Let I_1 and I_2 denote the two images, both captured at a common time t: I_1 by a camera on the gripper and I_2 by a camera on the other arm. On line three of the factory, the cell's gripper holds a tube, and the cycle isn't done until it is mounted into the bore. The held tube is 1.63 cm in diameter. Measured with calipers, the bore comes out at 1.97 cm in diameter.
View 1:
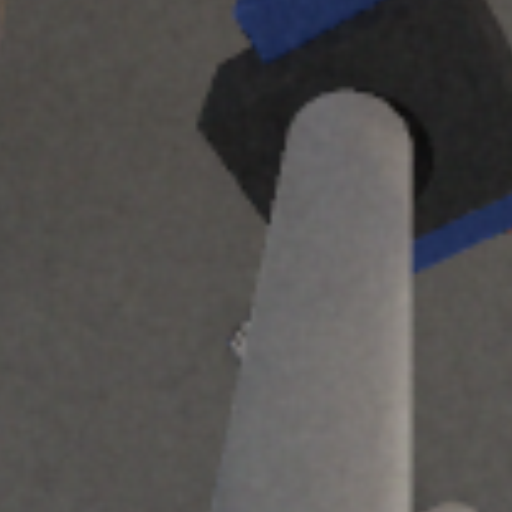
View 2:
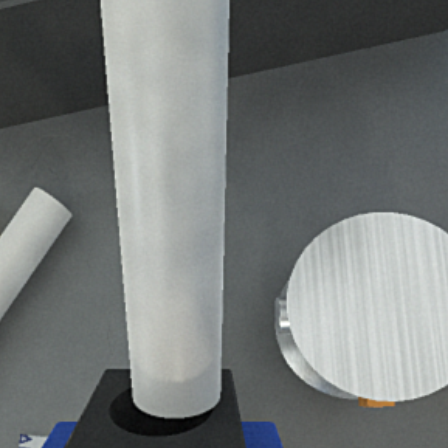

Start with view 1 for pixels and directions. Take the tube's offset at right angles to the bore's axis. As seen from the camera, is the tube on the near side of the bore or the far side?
near
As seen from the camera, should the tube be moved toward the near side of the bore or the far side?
far
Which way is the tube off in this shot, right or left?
It's off to the left.
